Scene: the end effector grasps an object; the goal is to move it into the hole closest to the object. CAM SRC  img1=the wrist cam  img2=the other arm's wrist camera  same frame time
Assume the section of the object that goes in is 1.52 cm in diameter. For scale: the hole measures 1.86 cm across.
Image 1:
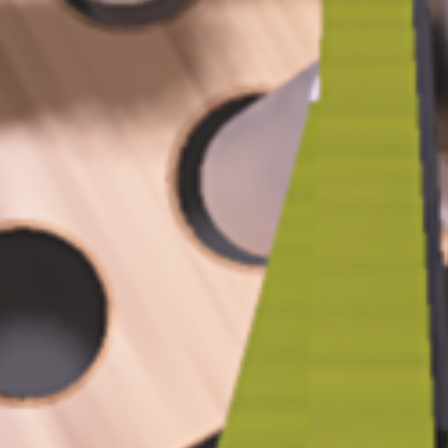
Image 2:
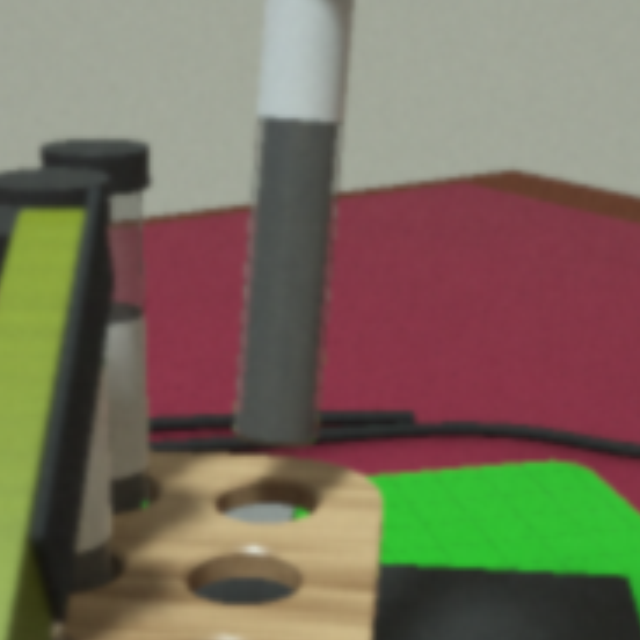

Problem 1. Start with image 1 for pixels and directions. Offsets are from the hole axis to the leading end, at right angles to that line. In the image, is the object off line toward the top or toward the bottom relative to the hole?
Toward the bottom
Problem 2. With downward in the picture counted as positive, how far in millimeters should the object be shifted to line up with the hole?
-1 mm
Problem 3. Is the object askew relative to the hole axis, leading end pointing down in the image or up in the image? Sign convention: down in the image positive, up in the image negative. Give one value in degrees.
2
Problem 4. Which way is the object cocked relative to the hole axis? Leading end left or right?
left
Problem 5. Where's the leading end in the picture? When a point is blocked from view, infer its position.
x=276, y=181
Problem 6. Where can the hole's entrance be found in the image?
x=261, y=179
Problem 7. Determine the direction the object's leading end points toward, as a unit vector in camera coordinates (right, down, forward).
[-0.20, 0.10, 0.98]
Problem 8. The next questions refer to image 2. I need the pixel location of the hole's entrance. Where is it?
x=266, y=499
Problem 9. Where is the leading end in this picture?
x=275, y=438
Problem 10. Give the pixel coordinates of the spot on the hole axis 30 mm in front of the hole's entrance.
x=267, y=340
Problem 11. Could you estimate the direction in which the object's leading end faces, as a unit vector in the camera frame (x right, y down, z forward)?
[-0.08, 0.99, 0.11]
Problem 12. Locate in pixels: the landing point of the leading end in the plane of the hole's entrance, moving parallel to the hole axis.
x=275, y=497
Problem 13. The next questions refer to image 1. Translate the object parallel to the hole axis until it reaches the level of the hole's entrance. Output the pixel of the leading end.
x=277, y=185
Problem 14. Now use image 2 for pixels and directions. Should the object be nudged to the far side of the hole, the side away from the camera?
No
